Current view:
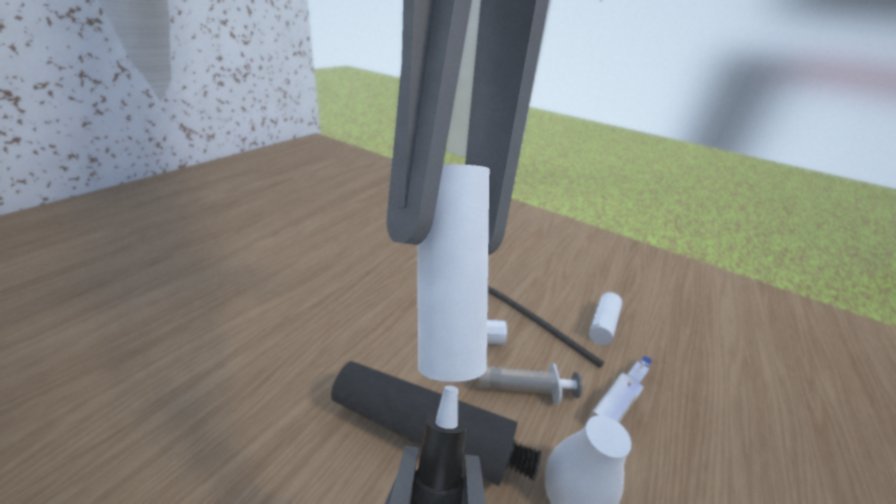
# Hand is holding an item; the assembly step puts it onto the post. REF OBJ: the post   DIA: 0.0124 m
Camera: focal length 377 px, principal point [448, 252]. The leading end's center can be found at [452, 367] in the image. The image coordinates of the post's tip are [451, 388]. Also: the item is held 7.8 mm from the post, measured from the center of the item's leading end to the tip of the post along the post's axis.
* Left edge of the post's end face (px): [444, 387]
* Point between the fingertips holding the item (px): [444, 249]
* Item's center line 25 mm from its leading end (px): [452, 272]
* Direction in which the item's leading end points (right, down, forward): [0.00, 1.00, 0.09]
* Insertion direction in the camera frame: [-0.14, 0.99, -0.01]
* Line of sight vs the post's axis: 71 deg
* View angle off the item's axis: 68 deg
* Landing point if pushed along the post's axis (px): [448, 397]

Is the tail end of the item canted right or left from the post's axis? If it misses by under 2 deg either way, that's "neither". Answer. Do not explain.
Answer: Left

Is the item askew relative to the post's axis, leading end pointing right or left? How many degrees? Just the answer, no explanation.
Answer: 7 deg right

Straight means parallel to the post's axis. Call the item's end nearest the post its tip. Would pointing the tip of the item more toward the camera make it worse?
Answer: No

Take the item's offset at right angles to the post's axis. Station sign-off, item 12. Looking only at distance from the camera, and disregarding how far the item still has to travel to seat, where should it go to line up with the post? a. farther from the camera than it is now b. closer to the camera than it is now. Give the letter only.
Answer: a

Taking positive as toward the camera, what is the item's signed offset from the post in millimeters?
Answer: +7 mm

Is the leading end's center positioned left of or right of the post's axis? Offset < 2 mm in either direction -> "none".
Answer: none
